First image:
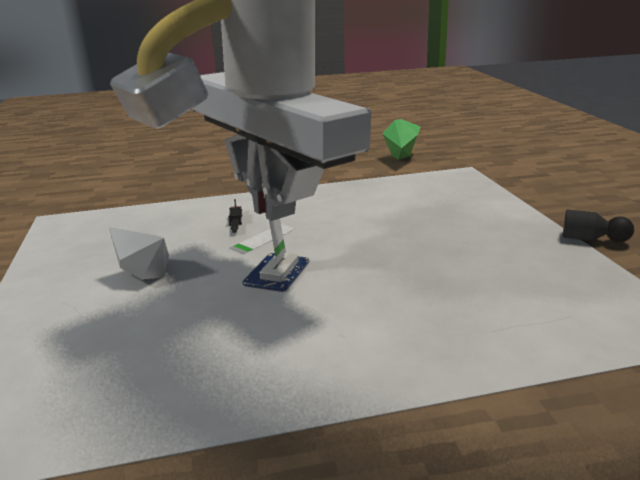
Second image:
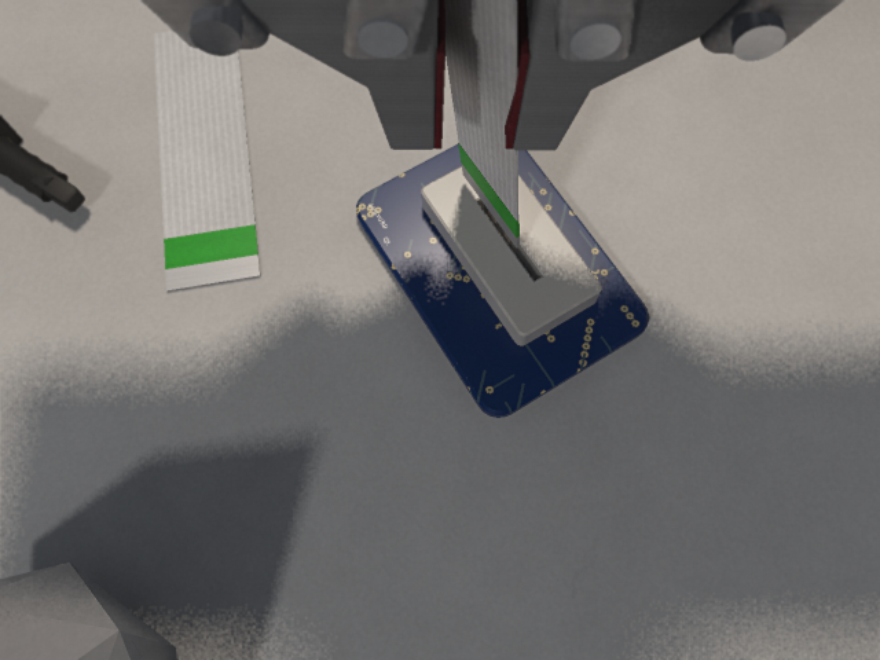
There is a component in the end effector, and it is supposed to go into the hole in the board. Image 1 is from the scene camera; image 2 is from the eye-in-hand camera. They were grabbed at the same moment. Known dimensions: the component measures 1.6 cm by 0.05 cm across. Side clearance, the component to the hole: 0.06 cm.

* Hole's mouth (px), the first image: [279, 263]
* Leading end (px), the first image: [281, 257]
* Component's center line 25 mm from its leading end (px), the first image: [275, 223]
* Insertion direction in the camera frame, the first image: [0.04, 0.90, 0.43]
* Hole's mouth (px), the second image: [509, 237]
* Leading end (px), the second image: [490, 210]
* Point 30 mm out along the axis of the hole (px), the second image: [525, 127]
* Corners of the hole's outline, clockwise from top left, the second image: [476, 200], [485, 195], [543, 275], [534, 280]
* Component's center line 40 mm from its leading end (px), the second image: [476, 52]
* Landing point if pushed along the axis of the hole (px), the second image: [490, 216]
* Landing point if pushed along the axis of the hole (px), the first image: [281, 259]
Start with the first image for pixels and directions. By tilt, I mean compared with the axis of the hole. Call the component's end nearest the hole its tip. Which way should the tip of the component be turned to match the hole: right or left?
Left
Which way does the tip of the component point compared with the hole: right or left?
Right
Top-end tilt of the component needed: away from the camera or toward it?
The top end needs tilting 2° toward the camera.
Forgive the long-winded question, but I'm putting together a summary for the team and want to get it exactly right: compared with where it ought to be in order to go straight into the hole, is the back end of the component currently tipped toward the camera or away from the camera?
Away
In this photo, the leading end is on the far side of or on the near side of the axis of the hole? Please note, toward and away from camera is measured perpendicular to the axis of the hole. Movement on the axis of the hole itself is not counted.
Far side
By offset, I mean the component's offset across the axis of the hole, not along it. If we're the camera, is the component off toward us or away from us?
away from us
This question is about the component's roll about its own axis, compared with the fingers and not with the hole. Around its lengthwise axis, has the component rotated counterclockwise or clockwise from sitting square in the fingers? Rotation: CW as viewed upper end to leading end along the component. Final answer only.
Counterclockwise
